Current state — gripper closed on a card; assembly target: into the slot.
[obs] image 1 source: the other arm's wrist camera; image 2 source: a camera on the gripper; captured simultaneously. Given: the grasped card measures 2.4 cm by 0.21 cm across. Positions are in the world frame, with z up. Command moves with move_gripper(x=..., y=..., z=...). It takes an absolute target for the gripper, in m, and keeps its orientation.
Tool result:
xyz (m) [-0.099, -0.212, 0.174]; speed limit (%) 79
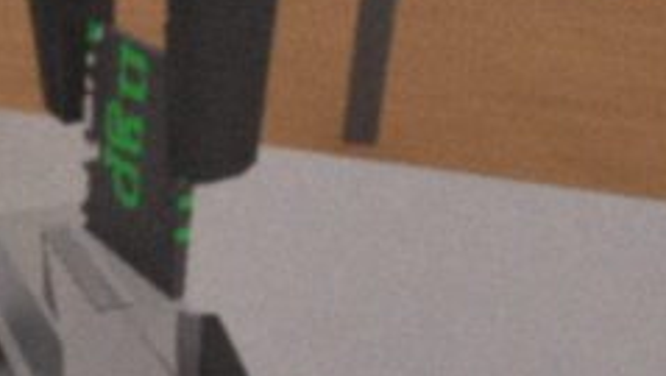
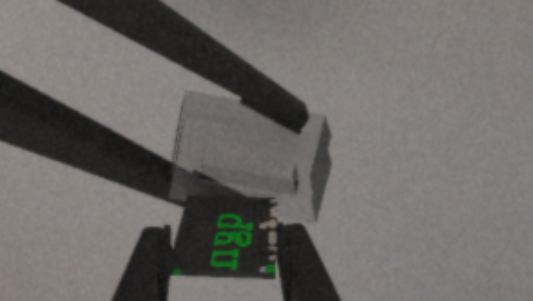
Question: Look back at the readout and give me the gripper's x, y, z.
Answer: [-0.099, -0.212, 0.174]

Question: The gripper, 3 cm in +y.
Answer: move_gripper(x=-0.099, y=-0.182, z=0.174)
